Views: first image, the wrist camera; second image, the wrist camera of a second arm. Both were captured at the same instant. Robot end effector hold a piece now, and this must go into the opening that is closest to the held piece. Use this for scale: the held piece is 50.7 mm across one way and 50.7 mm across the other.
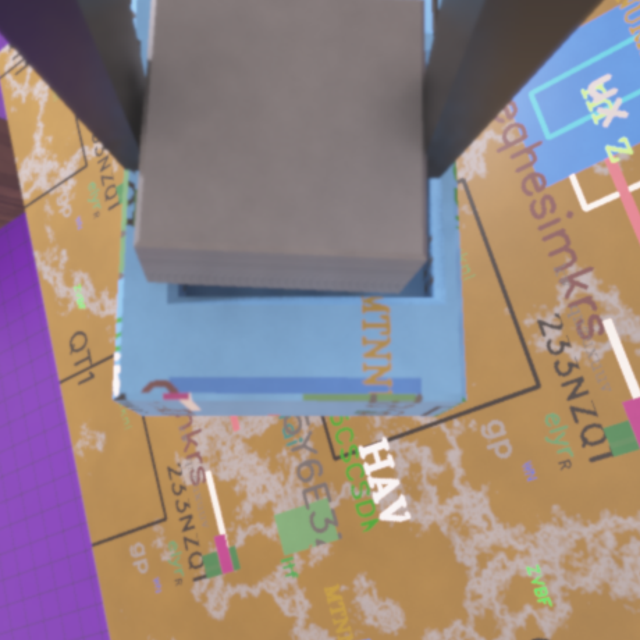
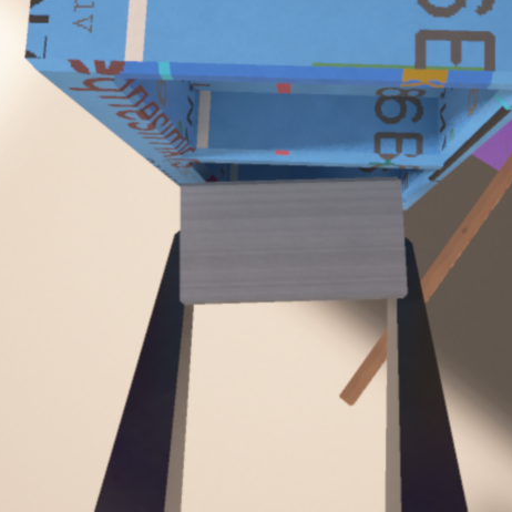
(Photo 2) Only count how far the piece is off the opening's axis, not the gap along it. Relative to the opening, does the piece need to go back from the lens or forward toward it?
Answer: Forward toward the lens, 1 mm.
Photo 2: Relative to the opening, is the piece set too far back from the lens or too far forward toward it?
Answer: Too far back from the lens, 1 mm.
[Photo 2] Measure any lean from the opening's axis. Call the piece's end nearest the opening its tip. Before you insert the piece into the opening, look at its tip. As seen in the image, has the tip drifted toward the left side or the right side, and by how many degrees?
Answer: The left side, 4 degrees
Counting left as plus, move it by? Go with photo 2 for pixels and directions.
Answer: -6 mm
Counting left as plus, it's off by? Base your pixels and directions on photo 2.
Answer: 6 mm
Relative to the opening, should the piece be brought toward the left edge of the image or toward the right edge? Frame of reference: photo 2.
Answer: It should be brought toward the right edge.
